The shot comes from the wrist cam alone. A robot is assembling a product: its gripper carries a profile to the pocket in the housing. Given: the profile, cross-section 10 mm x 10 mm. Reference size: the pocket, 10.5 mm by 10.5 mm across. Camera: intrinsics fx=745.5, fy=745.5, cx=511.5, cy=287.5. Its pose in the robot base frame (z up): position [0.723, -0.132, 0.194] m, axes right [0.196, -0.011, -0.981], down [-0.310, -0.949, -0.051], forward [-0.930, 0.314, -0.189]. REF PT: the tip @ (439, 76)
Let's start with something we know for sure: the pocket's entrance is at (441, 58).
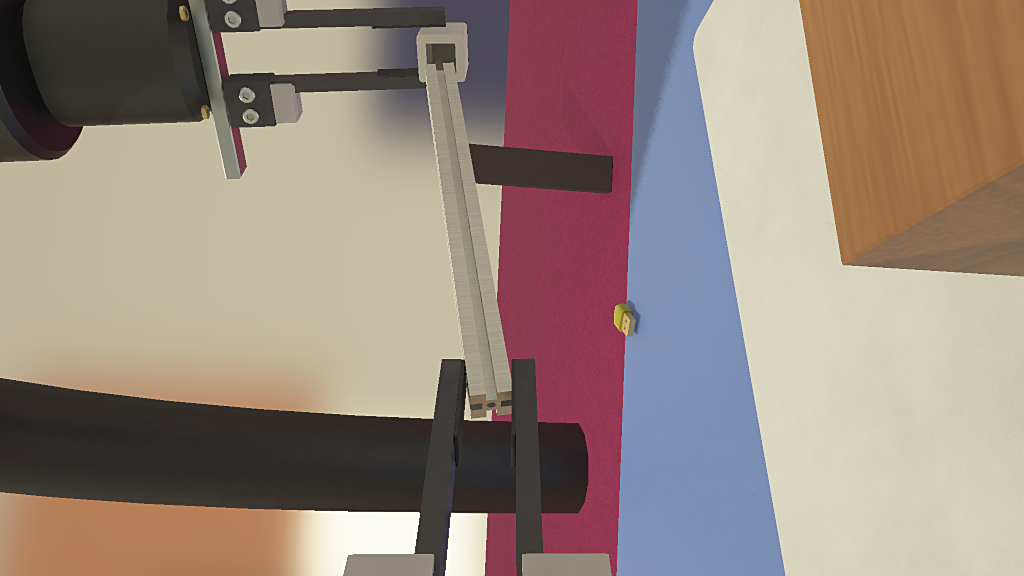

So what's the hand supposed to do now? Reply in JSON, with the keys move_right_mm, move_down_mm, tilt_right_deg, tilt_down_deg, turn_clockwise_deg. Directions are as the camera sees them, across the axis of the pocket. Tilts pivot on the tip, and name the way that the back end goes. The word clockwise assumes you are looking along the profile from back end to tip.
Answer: {"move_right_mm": -0.1, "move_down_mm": -4.0, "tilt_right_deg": -9, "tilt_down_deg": -19, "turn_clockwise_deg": 0}

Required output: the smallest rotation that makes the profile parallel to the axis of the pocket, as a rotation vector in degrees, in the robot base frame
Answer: [-10, -6, 17]

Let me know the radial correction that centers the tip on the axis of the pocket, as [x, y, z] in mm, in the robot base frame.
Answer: [2.9, 2.7, 0.7]

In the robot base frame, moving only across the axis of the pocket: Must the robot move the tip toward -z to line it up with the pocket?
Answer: no

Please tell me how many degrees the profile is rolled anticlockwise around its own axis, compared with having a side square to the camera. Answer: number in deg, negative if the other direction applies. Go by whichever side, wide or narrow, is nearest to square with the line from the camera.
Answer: -5

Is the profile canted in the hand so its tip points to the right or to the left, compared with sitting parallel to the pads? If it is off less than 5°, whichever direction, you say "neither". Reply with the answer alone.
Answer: left

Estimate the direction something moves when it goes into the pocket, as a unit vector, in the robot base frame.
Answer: [-0.65, 0.75, -0.14]

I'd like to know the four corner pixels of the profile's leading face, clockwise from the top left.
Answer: (424, 64), (453, 62), (454, 87), (426, 89)

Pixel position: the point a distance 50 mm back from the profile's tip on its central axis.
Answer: (454, 168)

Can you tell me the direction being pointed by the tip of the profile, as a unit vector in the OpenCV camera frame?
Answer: [-0.15, -0.75, 0.65]

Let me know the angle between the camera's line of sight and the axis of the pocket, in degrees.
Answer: 14°

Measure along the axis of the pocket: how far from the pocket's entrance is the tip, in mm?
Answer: Hard to tell from nearly end-on: roughly 3 to 32 mm. A look from the side would settle it.

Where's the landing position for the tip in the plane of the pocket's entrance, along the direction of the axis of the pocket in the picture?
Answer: (441, 70)

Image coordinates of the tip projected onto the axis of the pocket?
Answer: (439, 64)

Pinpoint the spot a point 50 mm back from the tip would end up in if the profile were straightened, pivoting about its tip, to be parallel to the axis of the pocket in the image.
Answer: (425, 120)
